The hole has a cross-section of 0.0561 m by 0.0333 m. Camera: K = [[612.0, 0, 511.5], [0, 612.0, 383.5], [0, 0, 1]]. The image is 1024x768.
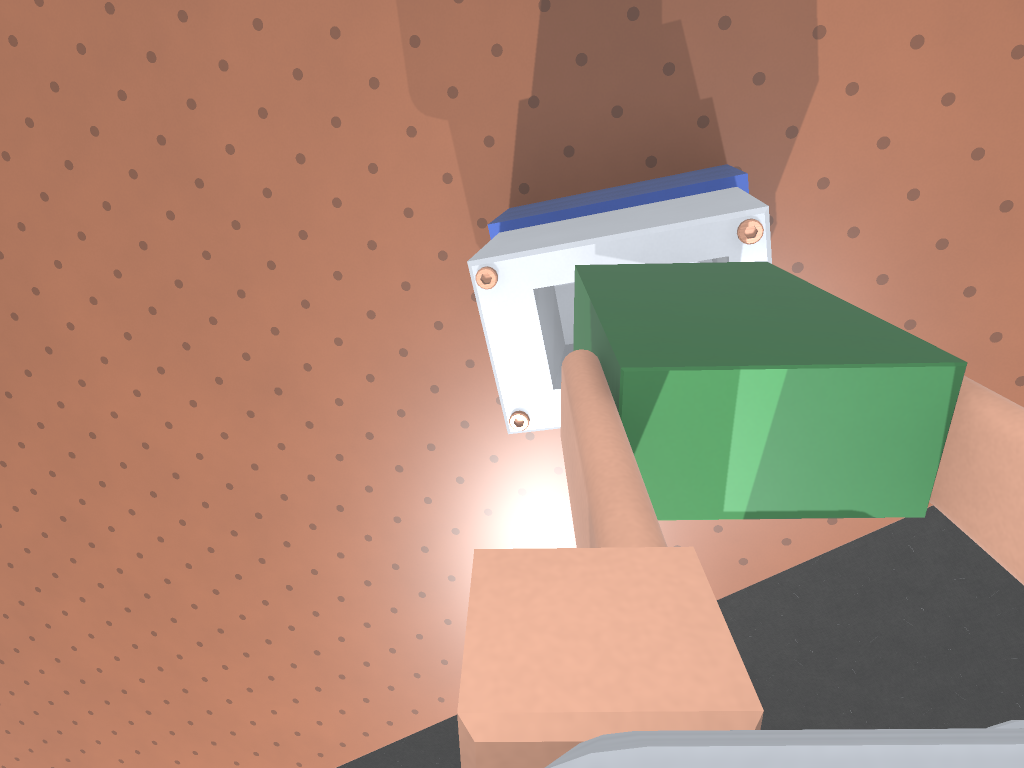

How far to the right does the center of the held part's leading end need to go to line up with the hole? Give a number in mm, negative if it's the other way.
-9.0
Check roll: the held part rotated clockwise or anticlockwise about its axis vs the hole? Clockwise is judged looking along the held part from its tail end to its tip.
Clockwise
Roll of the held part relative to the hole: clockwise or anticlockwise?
Clockwise
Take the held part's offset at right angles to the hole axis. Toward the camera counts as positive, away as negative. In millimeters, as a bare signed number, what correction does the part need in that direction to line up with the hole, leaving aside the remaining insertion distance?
-9.3
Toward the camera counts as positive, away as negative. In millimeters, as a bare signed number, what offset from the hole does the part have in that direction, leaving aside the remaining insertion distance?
9.3
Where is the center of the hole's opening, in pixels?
(635, 327)
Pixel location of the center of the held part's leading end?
(666, 312)
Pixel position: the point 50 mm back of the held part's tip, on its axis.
(727, 383)
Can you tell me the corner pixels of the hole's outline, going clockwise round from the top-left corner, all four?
(533, 289), (728, 256), (737, 366), (553, 389)
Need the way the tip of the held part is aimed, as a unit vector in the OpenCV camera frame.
[0.01, -0.38, 0.93]
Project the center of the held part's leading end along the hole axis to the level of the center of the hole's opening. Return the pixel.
(662, 292)
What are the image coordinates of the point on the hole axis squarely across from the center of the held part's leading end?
(636, 349)
